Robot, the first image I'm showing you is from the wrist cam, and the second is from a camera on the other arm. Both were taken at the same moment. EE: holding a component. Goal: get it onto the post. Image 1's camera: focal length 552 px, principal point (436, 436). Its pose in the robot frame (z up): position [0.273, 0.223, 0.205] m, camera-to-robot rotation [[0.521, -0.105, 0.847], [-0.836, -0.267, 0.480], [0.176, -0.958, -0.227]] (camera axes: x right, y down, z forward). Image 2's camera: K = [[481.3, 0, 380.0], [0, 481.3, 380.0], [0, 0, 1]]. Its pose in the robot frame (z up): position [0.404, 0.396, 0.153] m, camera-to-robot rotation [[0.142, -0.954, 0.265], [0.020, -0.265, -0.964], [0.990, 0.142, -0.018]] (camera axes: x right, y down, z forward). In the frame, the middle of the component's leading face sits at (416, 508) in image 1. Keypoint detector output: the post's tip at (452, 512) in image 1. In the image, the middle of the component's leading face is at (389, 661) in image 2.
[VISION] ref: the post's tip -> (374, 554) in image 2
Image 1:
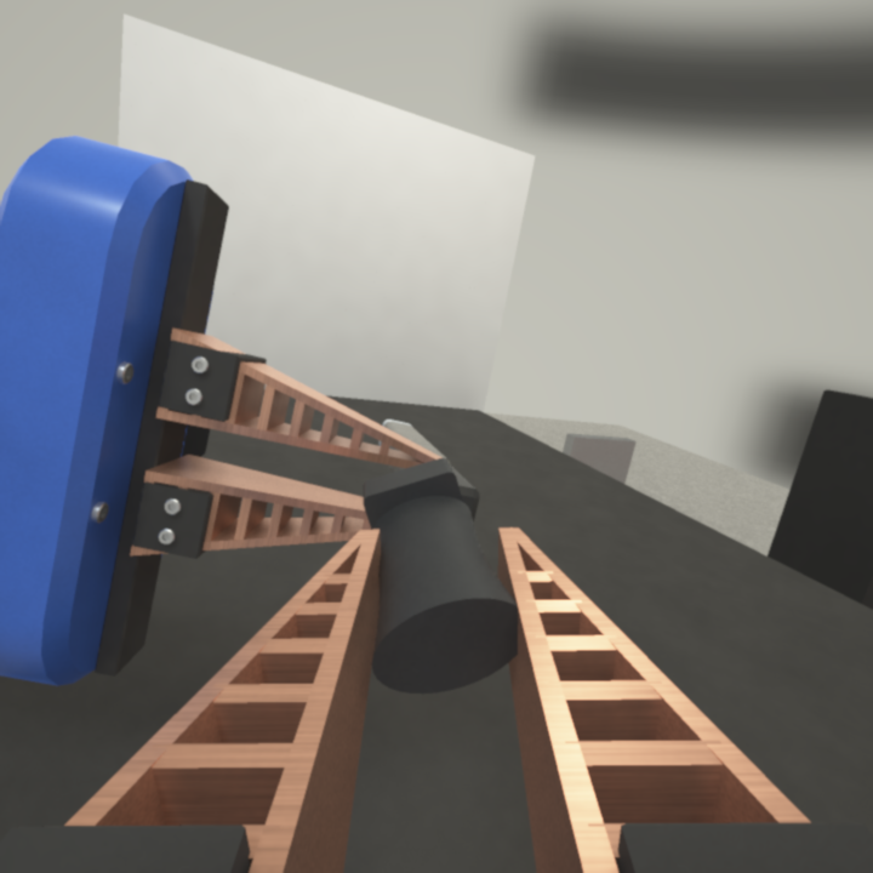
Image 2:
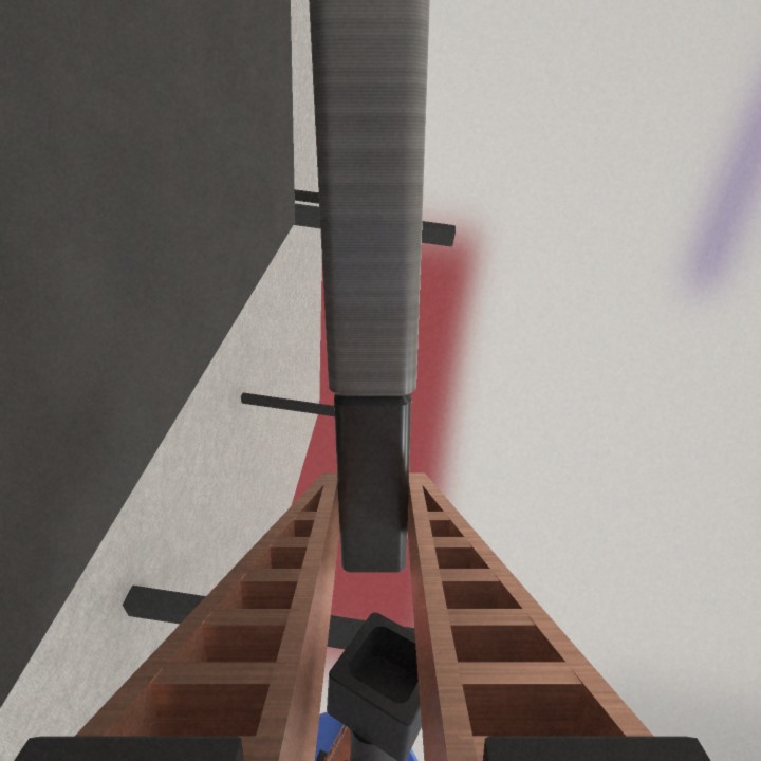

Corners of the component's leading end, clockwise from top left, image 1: (361, 481), (446, 456), (468, 534), (386, 559)
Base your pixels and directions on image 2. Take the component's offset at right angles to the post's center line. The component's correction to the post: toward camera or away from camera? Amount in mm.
Away from camera, 13.0 mm.
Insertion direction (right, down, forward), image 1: [-0.17, -0.14, 0.97]
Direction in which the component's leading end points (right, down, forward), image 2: [0.08, -0.91, -0.40]
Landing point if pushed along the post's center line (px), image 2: (390, 604)
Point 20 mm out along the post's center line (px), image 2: (374, 617)
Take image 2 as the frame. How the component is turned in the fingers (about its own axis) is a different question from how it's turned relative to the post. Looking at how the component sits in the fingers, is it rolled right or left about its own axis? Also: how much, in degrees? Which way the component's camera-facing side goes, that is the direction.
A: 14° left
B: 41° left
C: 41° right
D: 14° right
A
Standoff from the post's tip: 17.3 mm
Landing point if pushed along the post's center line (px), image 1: (406, 490)
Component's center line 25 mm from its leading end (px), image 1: (428, 555)
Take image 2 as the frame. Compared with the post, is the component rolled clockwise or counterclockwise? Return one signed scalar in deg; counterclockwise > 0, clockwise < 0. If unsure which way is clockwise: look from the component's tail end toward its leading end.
30
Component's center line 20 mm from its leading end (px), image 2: (381, 721)
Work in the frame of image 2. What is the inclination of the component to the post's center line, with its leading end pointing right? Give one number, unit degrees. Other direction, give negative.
5
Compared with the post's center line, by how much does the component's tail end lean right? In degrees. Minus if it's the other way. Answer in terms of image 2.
-5
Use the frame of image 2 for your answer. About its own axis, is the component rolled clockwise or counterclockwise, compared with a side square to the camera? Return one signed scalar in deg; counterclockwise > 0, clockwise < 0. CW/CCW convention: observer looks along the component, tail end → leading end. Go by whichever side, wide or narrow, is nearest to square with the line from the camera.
21
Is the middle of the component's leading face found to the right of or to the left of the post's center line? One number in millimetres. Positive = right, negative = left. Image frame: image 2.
3.4
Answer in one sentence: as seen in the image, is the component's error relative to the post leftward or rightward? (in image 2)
Its error is rightward.
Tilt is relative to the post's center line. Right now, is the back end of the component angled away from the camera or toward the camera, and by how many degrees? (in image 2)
Toward the camera, 2 degrees
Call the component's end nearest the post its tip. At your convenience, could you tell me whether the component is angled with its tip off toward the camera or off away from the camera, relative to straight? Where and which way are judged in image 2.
Away
